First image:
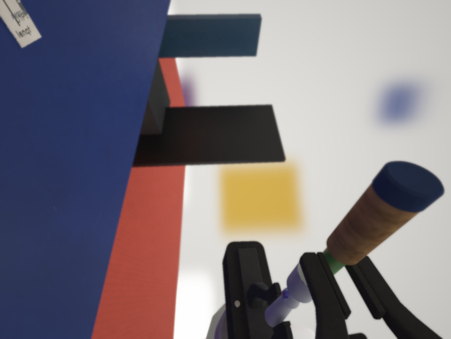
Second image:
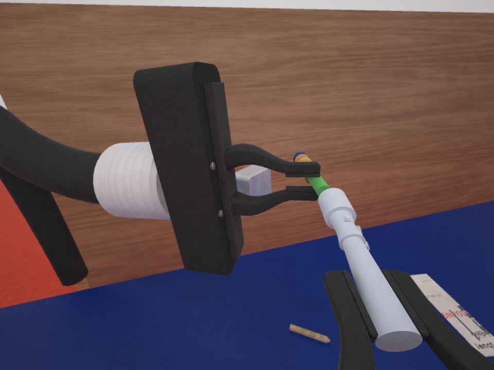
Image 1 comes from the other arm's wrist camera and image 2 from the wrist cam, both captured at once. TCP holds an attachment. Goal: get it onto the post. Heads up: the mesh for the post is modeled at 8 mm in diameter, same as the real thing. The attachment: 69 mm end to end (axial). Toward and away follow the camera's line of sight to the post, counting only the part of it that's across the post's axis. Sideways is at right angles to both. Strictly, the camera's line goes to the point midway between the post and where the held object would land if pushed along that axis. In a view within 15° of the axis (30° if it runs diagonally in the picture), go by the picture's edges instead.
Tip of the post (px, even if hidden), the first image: (320,271)
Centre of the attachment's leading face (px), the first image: (312,273)
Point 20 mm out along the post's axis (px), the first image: (306,285)
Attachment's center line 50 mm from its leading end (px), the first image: (281,307)
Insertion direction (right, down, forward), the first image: [0.02, -0.72, -0.69]
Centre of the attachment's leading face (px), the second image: (331,198)
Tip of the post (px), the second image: (324,191)
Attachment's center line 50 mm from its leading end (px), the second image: (370,281)
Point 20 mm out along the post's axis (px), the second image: (337,210)
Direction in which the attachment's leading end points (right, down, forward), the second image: [0.07, -0.51, 0.86]
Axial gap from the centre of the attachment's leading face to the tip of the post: 7.4 mm
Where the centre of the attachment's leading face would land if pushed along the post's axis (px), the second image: (326,192)
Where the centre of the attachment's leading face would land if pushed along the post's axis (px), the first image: (318,267)
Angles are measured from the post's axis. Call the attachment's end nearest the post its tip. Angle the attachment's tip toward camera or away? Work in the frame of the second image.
away
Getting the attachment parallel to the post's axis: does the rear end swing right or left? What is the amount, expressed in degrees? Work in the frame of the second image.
Right, 7°
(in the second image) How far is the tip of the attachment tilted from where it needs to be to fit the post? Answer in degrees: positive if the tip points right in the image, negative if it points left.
+7°
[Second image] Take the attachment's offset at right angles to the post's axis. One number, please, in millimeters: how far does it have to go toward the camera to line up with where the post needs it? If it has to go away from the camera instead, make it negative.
+1.3 mm
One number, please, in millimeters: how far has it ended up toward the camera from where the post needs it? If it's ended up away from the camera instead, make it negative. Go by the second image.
-1.3 mm
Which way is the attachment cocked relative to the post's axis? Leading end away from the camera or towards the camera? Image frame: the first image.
Away
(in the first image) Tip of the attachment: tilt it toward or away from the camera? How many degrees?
Toward, 7°
